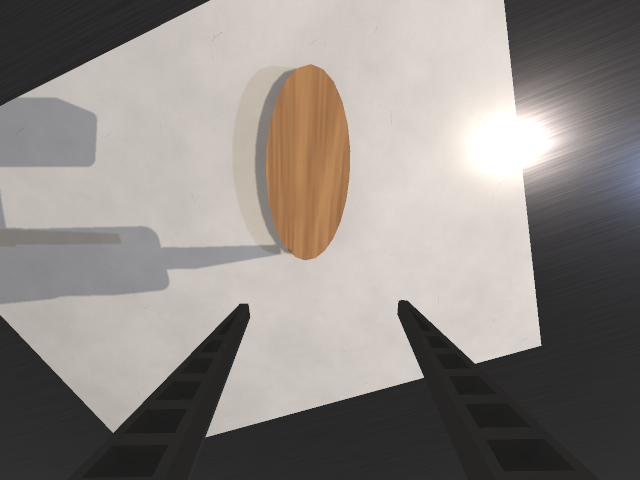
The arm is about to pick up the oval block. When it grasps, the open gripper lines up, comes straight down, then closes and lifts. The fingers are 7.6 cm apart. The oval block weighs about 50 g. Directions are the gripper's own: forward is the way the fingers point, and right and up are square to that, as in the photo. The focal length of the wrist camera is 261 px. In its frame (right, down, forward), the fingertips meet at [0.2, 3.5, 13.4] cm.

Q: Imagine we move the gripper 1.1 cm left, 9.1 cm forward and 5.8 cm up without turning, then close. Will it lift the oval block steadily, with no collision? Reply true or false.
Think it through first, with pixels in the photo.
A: Open fingertips: [256, 174] and [356, 172]
Their height above the table: 0.3 cm
Way in: clear.
The fingers overlap it by 1.0 cm from their tips.
Width at the pads: 6.0 cm
Once gripped, the pads press on it head-on.
Weight: about 50 g
Center of mass: [308, 173], 0.2 cm horizontally from the middle of where it's gripped
The pads can hold that.
Answer: true
